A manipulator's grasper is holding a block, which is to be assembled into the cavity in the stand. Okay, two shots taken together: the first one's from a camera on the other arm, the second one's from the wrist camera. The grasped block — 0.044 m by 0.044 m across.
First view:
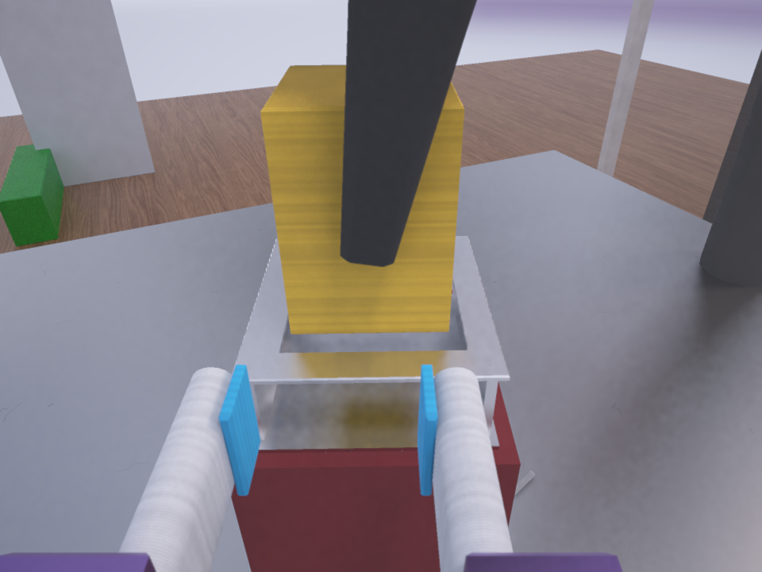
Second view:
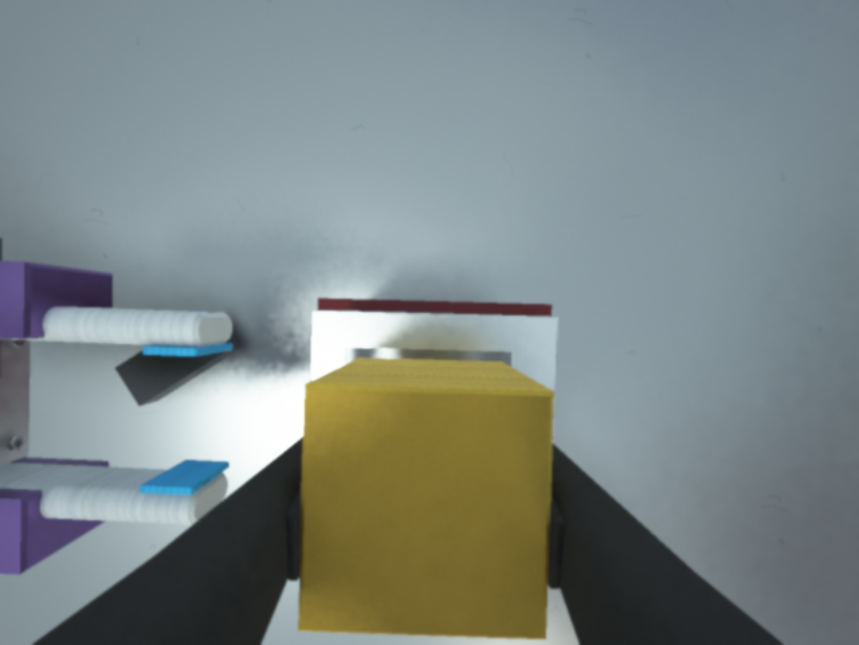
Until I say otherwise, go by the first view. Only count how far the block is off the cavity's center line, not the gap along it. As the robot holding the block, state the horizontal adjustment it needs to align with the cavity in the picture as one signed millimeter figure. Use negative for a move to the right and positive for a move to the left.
-1 mm
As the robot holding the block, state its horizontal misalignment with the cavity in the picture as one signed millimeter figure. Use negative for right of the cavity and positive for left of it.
+1 mm
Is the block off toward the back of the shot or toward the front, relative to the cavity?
Toward the back
